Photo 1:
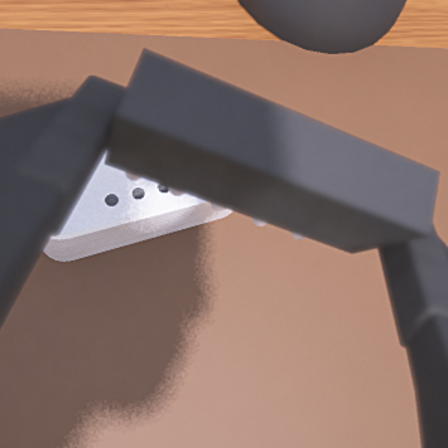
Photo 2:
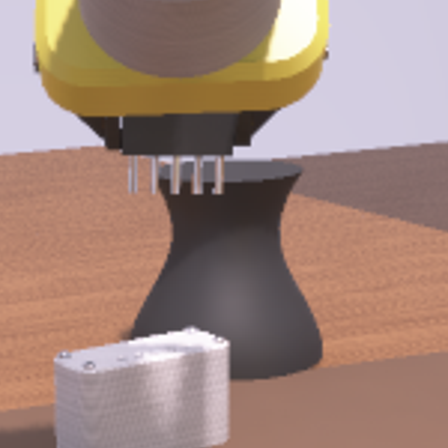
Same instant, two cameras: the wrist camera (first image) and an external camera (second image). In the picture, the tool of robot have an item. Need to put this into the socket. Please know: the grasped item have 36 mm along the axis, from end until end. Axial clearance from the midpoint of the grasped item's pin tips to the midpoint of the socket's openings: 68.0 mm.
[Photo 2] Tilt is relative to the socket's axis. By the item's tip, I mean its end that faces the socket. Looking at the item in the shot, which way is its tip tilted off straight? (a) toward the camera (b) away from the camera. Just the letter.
b
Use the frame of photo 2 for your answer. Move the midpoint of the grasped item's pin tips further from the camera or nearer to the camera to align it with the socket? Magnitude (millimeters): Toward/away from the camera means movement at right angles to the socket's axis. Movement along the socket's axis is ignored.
further, 21.0 mm
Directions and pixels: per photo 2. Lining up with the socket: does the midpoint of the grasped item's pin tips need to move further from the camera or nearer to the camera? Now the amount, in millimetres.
further, 21.0 mm
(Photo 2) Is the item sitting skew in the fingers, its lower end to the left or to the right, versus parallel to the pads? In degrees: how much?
left, 3°
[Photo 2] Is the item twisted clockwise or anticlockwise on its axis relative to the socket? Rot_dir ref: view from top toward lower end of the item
clockwise
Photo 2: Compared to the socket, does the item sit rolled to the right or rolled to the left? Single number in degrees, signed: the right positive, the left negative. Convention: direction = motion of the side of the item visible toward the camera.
-35
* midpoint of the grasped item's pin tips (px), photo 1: (219, 203)
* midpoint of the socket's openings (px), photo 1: (164, 186)
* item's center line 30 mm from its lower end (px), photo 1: (276, 158)
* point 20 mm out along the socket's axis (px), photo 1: (174, 166)
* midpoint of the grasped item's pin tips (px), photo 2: (175, 193)
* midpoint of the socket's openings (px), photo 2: (154, 352)
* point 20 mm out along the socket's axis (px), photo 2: (154, 304)
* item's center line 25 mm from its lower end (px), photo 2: (178, 126)
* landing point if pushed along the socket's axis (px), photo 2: (175, 366)
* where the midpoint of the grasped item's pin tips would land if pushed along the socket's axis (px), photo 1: (167, 260)
